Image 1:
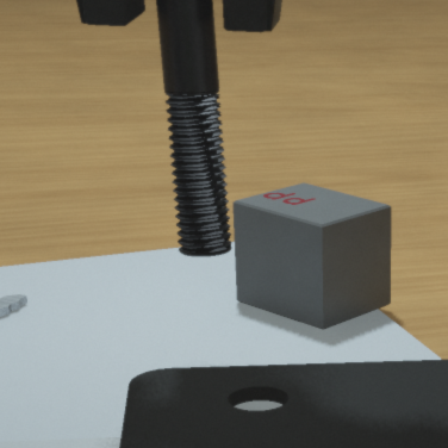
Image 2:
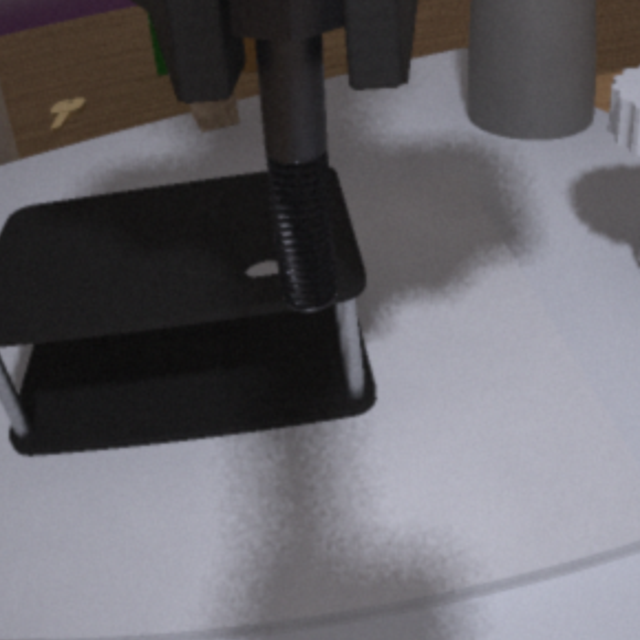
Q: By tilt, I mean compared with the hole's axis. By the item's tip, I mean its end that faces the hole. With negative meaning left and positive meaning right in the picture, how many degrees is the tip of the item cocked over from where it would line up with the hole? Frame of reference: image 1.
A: 1.9°
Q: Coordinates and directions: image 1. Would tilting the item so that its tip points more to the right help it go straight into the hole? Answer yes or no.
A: no
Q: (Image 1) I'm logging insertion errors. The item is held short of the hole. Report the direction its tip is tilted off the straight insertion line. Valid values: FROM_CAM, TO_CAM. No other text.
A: TO_CAM
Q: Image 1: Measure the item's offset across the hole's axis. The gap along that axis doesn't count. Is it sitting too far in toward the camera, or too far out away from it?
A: Too far out away from it
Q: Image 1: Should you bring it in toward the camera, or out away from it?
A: In toward the camera
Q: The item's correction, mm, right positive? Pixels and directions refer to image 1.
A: 8.1 mm
